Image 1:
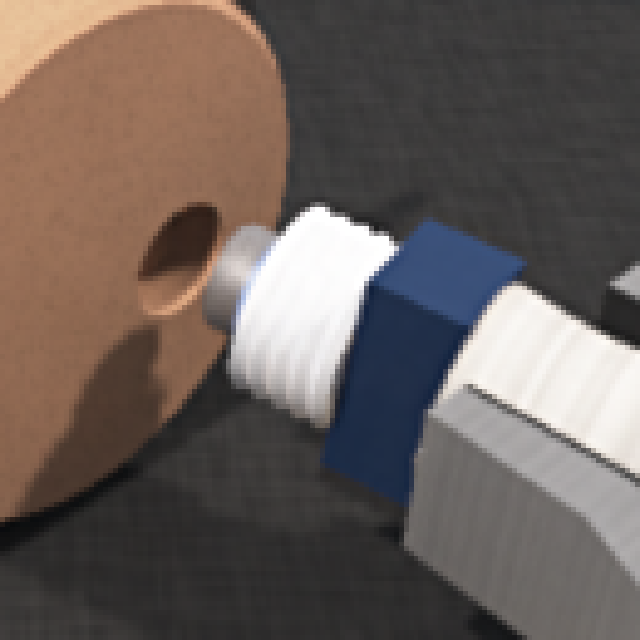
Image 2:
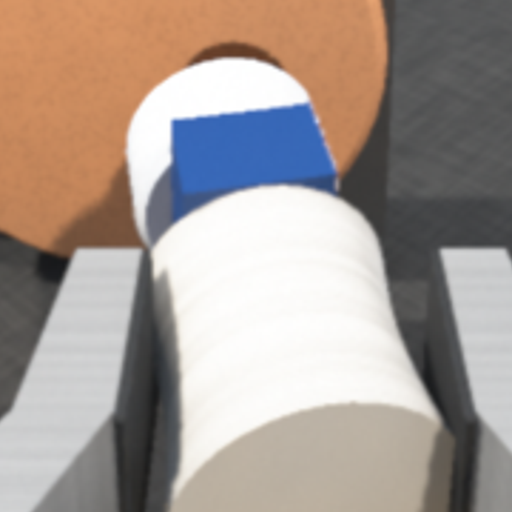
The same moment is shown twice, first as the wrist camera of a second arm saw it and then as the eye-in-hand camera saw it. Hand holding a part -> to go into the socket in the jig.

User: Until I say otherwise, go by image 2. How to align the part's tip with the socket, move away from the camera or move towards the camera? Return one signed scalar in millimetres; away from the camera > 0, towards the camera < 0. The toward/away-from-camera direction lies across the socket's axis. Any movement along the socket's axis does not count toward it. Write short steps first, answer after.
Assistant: Image 2: tip at (214, 106), socket at (234, 92)
Image 1: tip at (229, 273), socket at (180, 259)
Let g be the gap along the axis, d the offset away from image 2's camera, and s the offset to the right in image 2
s ≈ -2.6 mm
In image 2 it looks 1.9 mm out along the axis: 0.52 g + 0.85 d + 0.01 s = 1.9
In image 1 it looks 6.1 mm out along the axis: 0.84 g + 0.32 d + 0.43 s = 6.1
Solving: g = 10.1 mm, d = -3.9 mm
Answer: 3.9

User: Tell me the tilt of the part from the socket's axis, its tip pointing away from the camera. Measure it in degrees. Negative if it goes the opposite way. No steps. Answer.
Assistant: -3

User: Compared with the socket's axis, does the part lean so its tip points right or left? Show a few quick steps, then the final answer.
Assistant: Tip at (214, 106)
50 mm back along its center line: (295, 422)
If it were straight, that would be at (188, 402)
The difference has a component of 109.0 px right
At about 10.74 px/mm, that's 109.0 / 10.74 = 10.1 mm
Its rear end leans asin(10.1 / 50) = 12° that way, so its tip points left
Answer: left
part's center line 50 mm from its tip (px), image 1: (606, 453)
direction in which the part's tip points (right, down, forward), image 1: [-0.82, -0.41, 0.39]
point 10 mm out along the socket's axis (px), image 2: (231, 132)
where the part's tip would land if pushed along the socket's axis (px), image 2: (217, 67)
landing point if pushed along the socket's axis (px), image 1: (170, 239)
